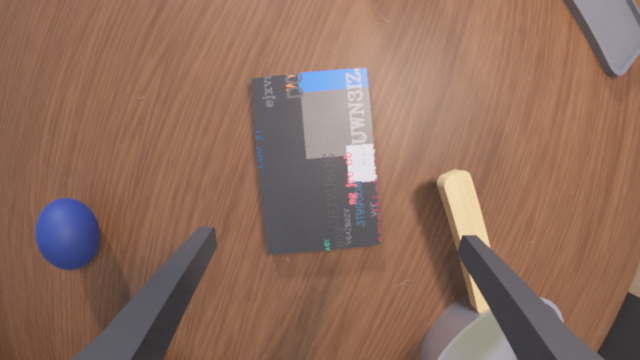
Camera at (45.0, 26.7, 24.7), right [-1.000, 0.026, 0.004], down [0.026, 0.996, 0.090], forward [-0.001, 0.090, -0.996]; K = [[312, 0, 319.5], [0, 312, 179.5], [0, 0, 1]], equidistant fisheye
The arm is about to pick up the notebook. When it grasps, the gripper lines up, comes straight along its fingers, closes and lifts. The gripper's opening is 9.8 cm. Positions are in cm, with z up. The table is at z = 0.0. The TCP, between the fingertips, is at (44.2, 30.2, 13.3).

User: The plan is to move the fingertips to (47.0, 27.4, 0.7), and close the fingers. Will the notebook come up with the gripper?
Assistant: No

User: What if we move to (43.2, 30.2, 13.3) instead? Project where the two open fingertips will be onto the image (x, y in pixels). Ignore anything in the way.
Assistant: (240, 236) and (480, 241)

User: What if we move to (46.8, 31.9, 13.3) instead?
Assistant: (165, 273) and (398, 288)
